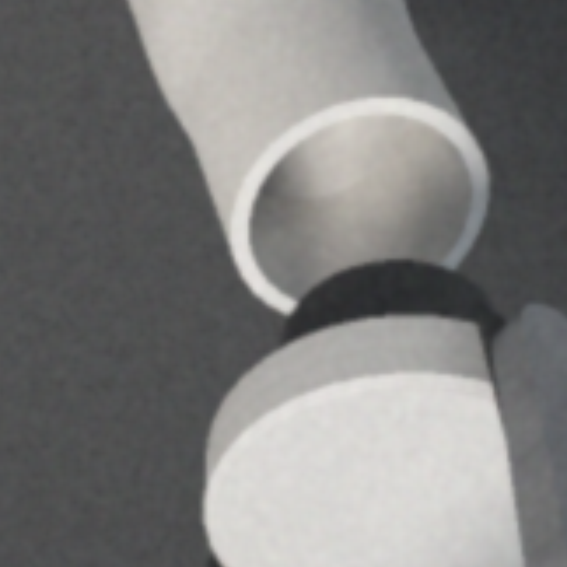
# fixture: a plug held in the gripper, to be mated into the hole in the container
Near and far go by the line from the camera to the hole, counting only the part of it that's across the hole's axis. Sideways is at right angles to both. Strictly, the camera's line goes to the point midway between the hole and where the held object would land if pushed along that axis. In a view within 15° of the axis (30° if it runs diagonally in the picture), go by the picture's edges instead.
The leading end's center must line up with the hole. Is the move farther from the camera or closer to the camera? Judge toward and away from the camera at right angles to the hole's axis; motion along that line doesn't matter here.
farther

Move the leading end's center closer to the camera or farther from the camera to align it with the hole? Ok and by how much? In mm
4.5 mm farther

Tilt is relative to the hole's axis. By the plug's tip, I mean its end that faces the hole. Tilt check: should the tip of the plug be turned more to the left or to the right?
left

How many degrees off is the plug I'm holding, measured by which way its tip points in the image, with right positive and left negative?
13.6°
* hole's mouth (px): (361, 216)
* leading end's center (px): (392, 346)
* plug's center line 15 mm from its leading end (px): (398, 453)
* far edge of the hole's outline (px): (396, 296)
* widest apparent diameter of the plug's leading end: 223 px
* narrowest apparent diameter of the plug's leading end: 164 px
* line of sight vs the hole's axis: 38.9°
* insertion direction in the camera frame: [-0.24, -0.72, 0.65]
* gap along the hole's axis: 26.4 mm
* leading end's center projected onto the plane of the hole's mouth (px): (327, 197)
